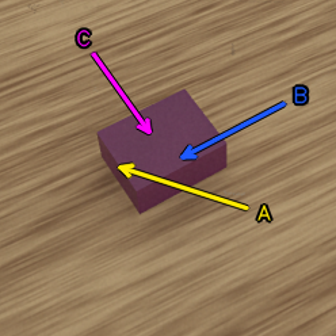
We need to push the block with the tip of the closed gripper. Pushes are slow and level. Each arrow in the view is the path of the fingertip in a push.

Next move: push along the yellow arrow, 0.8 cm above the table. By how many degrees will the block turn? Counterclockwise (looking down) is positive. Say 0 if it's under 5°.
-40
